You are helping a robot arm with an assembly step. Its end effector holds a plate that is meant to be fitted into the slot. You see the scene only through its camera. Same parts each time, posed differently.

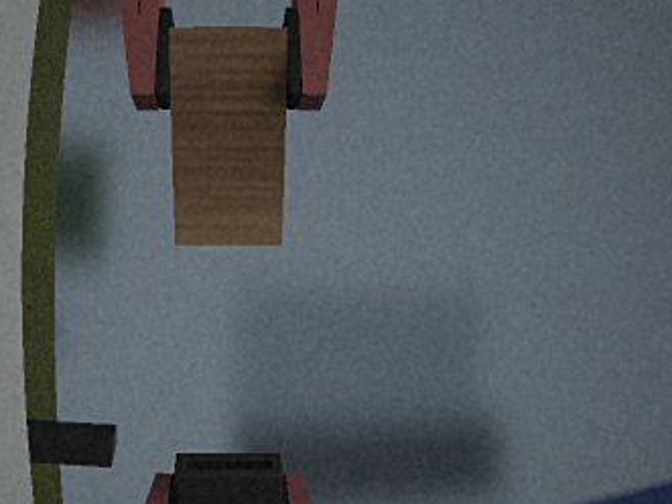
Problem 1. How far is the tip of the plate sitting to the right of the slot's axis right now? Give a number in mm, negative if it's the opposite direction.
0.0

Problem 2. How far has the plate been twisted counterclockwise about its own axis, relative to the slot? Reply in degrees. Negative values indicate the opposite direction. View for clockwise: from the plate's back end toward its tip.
0

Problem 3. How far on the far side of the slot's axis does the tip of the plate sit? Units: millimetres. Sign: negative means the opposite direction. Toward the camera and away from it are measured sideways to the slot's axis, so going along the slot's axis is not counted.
0.0

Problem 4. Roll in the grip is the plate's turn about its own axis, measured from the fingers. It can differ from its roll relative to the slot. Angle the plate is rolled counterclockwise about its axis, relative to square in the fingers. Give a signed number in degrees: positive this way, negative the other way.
0

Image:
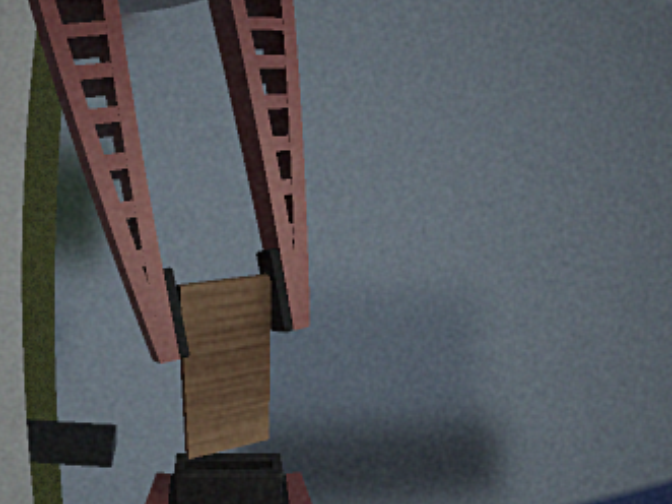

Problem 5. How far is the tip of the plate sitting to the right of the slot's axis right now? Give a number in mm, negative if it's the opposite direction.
-0.1

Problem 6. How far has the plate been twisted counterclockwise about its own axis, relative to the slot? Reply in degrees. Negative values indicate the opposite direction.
24

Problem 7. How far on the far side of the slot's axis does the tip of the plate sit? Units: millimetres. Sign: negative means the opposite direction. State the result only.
-2.0

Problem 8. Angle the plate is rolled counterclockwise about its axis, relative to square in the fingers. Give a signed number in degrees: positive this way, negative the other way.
1

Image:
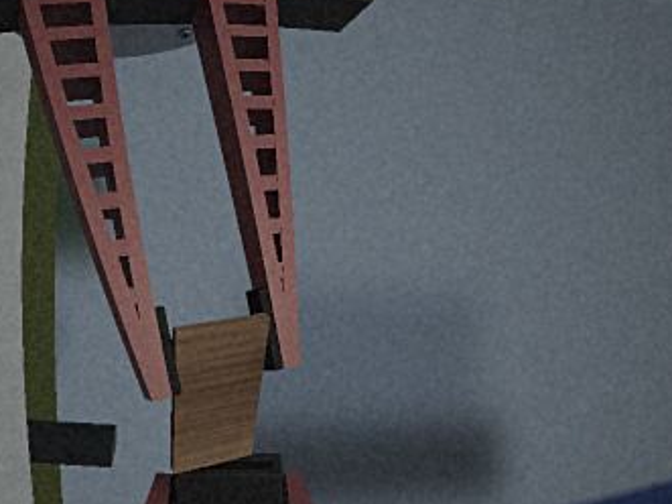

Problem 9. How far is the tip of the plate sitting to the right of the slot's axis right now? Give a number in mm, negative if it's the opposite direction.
-4.3

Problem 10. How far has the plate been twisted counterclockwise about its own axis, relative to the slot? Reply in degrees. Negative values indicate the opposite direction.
23

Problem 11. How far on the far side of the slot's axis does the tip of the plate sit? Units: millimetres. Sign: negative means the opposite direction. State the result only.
0.2

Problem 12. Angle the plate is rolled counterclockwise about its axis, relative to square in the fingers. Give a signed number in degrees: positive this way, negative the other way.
-1

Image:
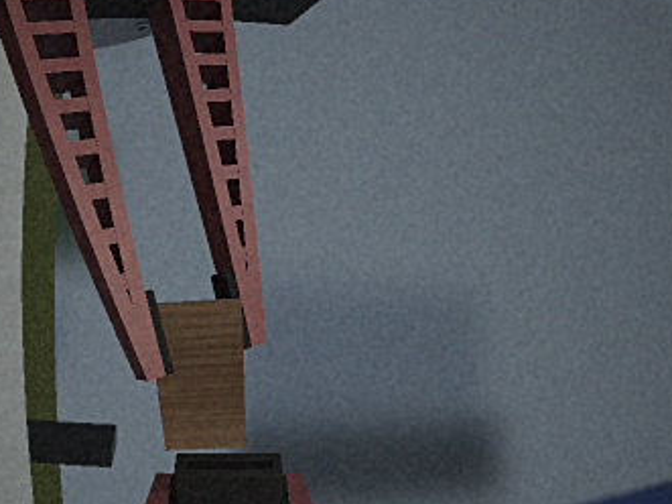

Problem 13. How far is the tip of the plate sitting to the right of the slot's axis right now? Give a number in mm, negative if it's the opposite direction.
-5.8

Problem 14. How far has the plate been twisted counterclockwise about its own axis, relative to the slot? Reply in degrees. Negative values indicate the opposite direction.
2

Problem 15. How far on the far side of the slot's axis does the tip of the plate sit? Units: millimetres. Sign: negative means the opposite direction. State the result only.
6.2

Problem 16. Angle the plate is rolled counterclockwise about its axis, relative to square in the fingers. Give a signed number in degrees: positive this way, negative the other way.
-31

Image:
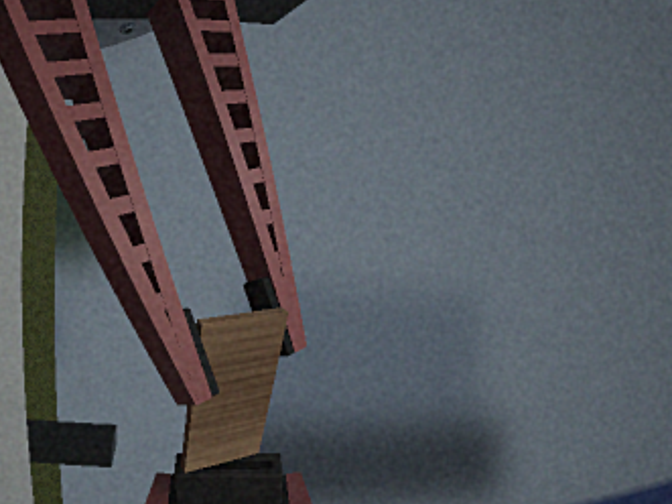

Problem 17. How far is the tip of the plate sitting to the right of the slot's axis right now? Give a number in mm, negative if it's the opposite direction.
-2.0

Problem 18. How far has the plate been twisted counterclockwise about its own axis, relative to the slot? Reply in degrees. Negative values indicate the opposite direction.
28

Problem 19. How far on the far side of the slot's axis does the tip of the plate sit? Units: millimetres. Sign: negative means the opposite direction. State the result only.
0.0

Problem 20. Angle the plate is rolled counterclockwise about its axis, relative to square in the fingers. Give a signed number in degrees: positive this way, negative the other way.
-15

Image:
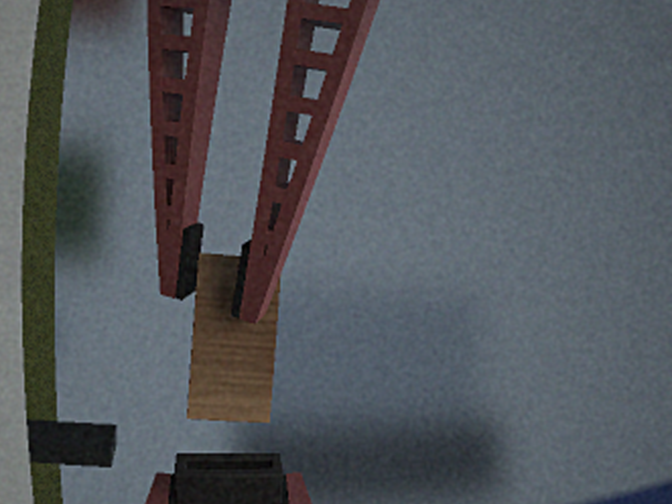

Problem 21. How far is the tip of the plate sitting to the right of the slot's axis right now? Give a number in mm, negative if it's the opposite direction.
-0.1

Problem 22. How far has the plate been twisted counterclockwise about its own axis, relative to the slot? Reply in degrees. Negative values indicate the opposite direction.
5

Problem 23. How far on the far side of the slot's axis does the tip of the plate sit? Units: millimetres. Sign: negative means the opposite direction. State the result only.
6.9

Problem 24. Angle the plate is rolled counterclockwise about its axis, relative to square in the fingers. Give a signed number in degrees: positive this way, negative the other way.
24

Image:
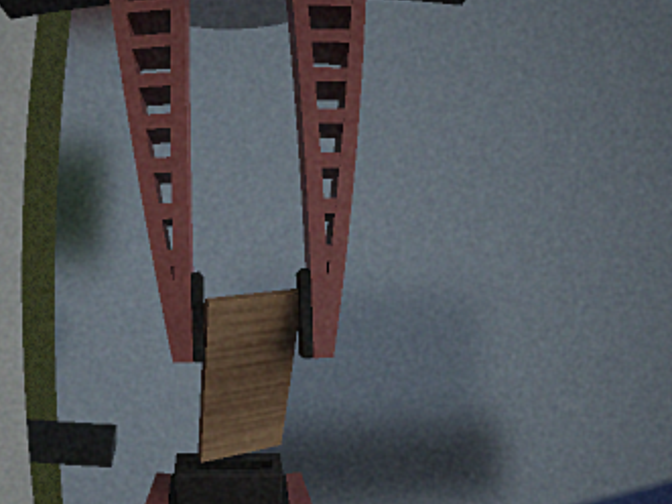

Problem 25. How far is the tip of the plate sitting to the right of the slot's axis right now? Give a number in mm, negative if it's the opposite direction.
2.9

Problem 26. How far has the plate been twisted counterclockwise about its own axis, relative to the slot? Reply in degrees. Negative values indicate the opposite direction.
22

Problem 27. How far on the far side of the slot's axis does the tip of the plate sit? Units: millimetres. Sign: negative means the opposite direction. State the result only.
-1.9

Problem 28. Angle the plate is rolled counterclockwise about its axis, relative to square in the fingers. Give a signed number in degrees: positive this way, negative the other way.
22

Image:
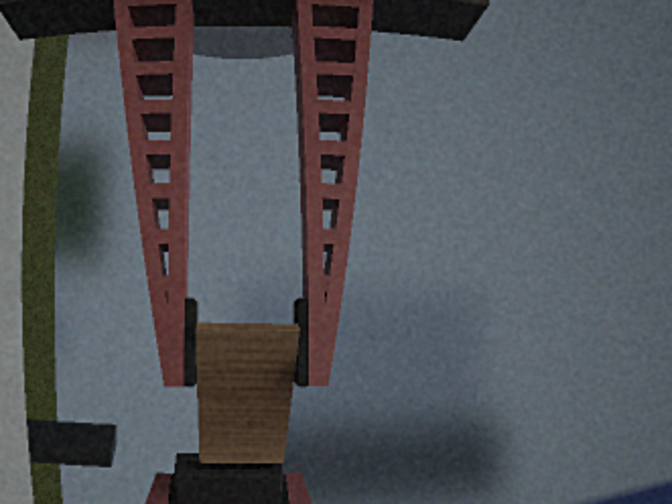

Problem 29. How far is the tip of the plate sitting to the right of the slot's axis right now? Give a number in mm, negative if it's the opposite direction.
3.3

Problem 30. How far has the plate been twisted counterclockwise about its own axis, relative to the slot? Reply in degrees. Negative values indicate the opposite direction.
-1

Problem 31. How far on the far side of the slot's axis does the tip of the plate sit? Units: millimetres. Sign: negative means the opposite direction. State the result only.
0.0

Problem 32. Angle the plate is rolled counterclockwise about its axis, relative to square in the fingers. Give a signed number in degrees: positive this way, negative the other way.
0
